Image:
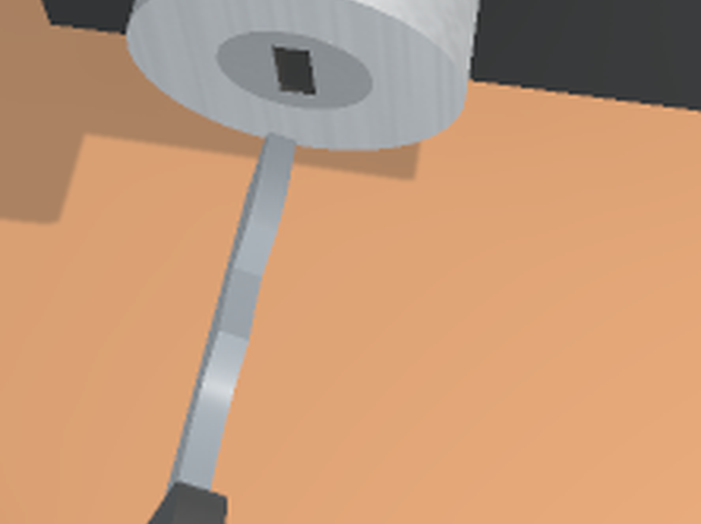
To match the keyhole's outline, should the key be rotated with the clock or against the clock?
against
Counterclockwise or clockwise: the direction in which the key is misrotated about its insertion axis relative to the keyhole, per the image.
clockwise
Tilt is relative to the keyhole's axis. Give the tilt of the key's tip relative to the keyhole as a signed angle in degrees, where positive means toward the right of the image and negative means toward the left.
+3°
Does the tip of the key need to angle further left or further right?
Further left
